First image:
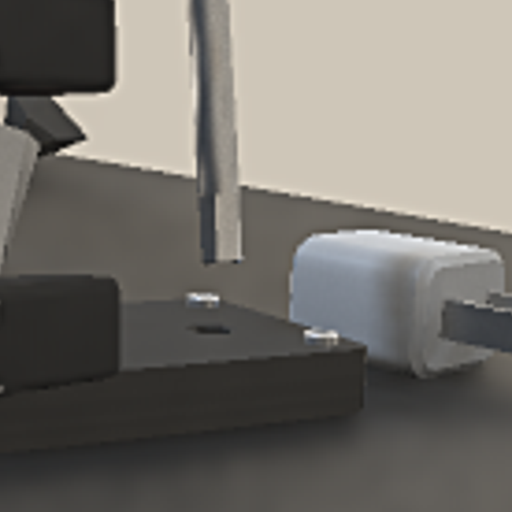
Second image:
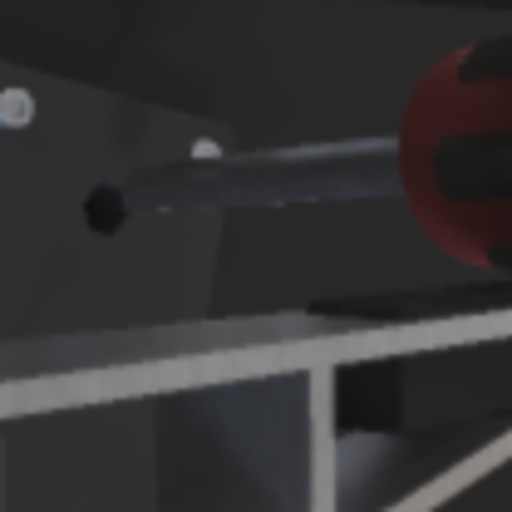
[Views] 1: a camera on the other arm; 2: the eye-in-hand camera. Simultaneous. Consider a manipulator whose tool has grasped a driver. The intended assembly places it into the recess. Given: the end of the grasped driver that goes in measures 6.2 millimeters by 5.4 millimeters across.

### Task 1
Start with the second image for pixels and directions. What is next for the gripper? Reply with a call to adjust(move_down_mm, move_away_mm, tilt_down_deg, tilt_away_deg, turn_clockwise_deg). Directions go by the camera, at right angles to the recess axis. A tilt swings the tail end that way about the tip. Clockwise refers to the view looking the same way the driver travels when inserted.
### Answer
adjust(2.8, 1.3, 2, 11, 13)
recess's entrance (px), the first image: (211, 329)
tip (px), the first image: (222, 263)
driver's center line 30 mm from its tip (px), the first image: (211, 61)
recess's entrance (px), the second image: (107, 209)
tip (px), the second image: (143, 188)
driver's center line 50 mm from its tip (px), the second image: (350, 169)
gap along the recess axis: 9.3 mm
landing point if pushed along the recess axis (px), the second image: (99, 188)
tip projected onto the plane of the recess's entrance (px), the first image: (218, 325)
